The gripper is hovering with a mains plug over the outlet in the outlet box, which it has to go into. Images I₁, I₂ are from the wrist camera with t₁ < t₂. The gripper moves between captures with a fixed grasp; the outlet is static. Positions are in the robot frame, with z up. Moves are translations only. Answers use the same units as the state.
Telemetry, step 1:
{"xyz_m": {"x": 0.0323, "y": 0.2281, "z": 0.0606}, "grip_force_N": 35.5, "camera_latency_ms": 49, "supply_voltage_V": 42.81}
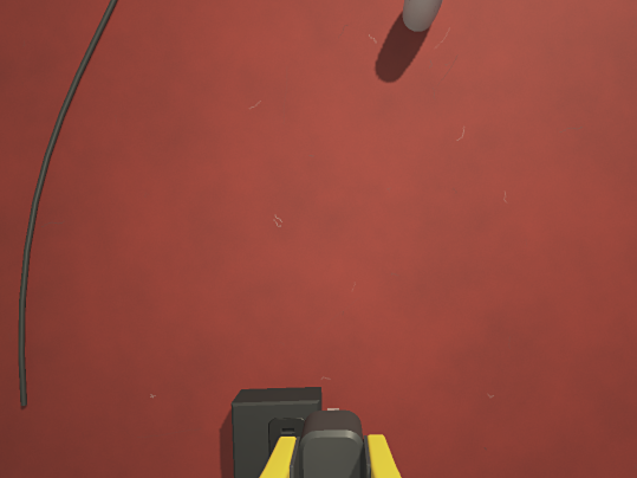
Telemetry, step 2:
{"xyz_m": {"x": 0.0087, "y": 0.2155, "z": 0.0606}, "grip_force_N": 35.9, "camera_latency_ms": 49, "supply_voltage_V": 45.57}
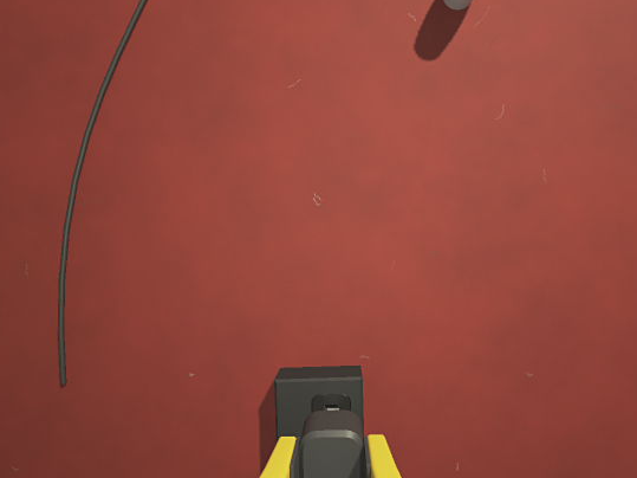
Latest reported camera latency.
49 ms
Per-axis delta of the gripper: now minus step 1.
{"x": -0.0236, "y": -0.0126, "z": 0.0000}
